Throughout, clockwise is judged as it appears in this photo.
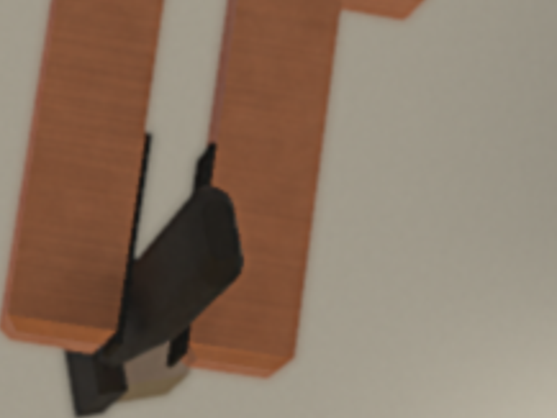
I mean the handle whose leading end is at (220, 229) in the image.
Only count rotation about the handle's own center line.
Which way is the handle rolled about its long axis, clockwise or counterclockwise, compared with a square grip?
counterclockwise
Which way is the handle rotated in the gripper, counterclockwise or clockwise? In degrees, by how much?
counterclockwise, 18 degrees
